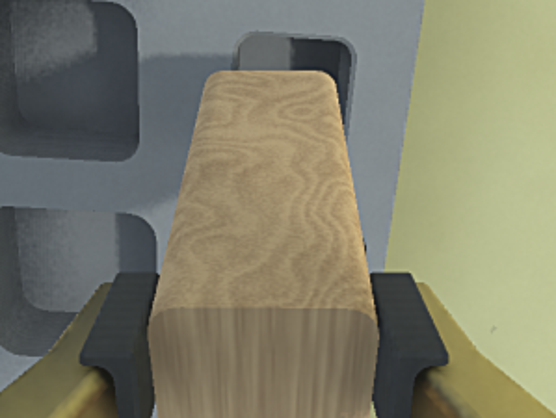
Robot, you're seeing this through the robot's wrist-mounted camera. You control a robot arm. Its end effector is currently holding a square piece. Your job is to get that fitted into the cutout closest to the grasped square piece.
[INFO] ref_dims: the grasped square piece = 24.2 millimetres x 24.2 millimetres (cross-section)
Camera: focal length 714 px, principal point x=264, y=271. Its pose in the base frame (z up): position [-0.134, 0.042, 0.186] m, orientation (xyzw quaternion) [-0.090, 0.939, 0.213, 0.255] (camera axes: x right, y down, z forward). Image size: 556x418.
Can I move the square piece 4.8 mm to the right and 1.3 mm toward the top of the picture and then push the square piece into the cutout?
Not yet. Swing the square piece's back end 9 deg toward the top of the picture, pivoting on its leading end. Twist it 4 deg clockwise, as seen from its back end. Then make that move, and push it straight in.
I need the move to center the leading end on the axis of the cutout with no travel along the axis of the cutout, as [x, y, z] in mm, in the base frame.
[-4.1, -1.6, -2.5]
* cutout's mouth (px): x=291, y=96
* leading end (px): x=269, y=132
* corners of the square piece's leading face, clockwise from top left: x=203, y=70, x=337, y=71, x=330, y=189, x=209, y=188
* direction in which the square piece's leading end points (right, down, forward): [0.02, -0.58, 0.82]
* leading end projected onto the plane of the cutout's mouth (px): x=269, y=102
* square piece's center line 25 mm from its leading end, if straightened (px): x=270, y=175
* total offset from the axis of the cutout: 5.0 mm
